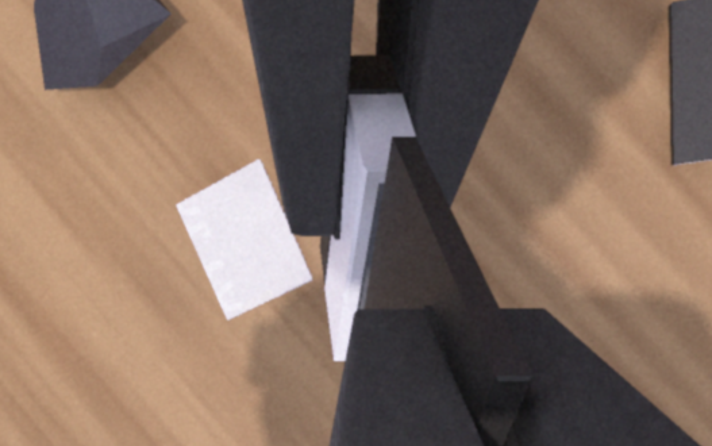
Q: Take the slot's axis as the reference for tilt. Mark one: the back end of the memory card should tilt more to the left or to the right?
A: left
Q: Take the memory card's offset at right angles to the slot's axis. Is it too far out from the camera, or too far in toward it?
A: Too far in toward the camera, 5.5 mm.
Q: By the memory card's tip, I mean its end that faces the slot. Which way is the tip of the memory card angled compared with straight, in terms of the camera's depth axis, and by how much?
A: Away from the camera, 6°
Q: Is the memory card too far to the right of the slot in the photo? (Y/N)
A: Y
